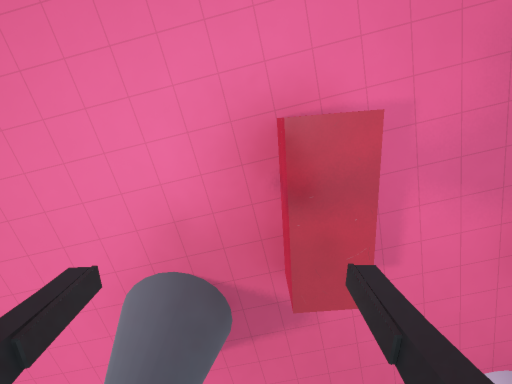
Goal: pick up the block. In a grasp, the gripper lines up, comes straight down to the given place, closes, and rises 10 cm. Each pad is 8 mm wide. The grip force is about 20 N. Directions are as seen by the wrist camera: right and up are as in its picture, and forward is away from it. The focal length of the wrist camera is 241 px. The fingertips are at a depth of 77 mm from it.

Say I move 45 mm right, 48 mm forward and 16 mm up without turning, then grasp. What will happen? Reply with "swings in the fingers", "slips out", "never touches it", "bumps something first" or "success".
success

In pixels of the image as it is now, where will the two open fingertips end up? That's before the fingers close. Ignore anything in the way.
[248, 213] and [398, 212]

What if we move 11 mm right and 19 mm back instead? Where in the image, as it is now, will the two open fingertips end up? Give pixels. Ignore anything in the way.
[94, 303] and [418, 300]

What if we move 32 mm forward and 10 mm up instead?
[146, 229] and [319, 227]
